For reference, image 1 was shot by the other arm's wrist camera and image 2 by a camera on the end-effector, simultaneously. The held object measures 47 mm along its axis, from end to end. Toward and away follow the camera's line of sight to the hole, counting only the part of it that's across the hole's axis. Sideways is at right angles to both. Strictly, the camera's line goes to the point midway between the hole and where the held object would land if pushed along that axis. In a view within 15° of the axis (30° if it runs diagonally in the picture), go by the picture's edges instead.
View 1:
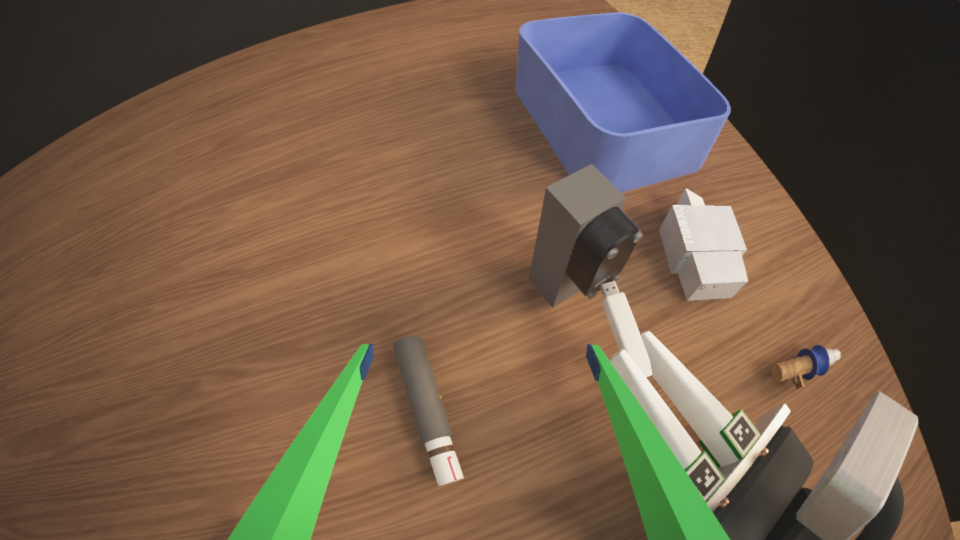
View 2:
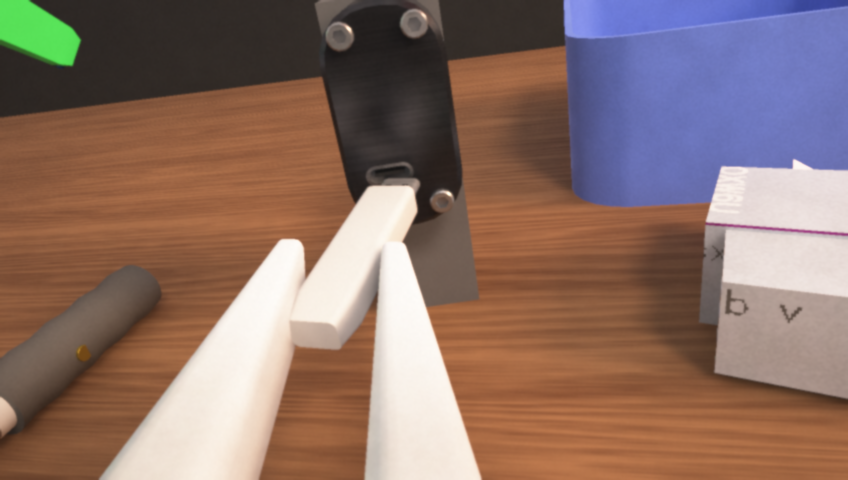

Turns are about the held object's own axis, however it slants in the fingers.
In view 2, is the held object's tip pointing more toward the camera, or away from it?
away

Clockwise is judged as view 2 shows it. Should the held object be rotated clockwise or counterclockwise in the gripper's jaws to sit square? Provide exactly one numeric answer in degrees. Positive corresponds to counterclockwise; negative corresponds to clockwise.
-12

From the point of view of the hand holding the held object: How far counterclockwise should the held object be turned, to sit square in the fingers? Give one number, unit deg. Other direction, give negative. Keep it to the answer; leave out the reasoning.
-12
